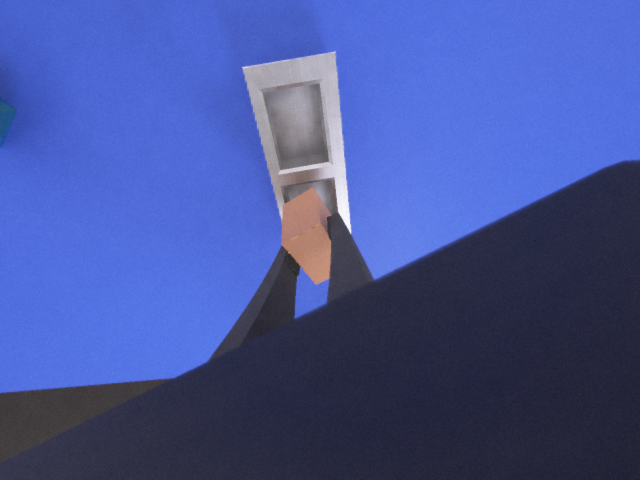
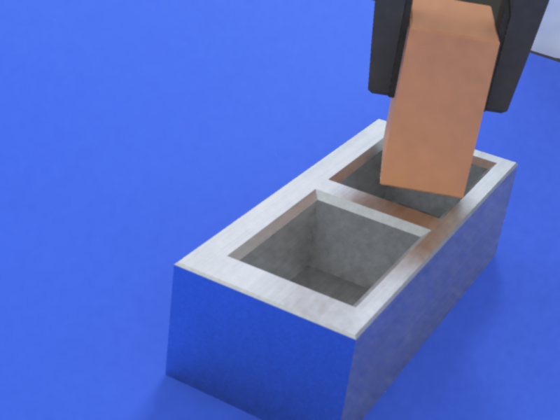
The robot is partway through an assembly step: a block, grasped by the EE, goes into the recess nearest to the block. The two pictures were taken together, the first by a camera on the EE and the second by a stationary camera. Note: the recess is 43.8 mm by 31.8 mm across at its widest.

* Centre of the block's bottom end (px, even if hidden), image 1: (311, 215)
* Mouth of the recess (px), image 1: (313, 213)
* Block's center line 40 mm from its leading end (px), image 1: (317, 249)
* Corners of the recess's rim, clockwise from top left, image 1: (284, 188), (331, 180), (338, 235), (296, 243)
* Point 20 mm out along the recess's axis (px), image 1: (315, 228)
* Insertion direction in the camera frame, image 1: [-0.10, -0.54, 0.84]
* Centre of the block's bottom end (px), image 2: (420, 166)
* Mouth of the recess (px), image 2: (415, 170)
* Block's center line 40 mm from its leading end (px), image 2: (447, 40)
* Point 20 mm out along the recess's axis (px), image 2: (427, 110)
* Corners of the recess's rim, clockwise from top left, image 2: (337, 179), (396, 133), (489, 163), (438, 214)
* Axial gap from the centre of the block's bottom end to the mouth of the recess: 1.6 mm
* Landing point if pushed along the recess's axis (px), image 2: (420, 171)
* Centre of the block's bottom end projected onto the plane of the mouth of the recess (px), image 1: (311, 214)

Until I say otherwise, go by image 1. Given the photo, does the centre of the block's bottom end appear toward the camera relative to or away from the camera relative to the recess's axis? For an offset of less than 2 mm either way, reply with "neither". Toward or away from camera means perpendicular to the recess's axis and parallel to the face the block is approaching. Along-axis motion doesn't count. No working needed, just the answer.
neither

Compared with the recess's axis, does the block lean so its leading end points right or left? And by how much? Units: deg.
0 degrees

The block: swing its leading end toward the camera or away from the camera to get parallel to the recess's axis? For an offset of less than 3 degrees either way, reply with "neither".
neither

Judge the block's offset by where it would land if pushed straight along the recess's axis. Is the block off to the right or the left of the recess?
It's off to the left.

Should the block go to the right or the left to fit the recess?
It should go to the right.

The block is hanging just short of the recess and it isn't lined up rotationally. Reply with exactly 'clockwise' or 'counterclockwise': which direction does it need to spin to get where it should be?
clockwise

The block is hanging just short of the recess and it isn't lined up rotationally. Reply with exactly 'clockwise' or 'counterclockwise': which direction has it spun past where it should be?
counterclockwise
